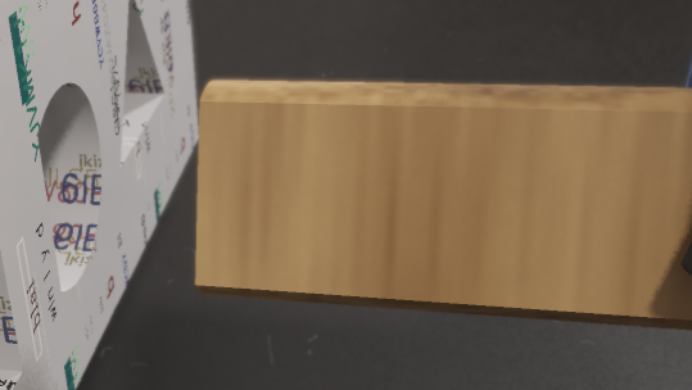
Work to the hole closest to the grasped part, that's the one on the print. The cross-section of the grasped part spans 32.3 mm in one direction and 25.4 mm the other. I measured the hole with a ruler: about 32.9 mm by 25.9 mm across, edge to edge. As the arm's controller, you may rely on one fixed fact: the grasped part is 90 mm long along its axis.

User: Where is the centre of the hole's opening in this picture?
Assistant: [69, 187]
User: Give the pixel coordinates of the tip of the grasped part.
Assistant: [211, 187]
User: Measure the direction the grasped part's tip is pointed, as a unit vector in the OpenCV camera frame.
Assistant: [-0.96, -0.05, 0.28]
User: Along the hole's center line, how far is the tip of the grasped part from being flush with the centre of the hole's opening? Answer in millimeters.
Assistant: 23 mm
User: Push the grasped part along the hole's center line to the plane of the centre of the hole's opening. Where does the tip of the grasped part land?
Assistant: [67, 181]
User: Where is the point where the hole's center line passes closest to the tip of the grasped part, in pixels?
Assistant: [212, 193]
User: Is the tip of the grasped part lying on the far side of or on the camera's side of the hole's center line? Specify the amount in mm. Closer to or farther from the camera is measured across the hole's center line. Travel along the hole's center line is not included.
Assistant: Camera's side, 1 mm
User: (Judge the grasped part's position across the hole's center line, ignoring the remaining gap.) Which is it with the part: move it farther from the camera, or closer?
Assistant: Move it farther from the camera, 1 mm.
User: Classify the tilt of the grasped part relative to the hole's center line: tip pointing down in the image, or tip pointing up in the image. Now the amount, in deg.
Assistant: 0 degrees
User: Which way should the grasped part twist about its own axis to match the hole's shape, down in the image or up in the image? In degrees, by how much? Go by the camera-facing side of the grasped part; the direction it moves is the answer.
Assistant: Down, 22 degrees
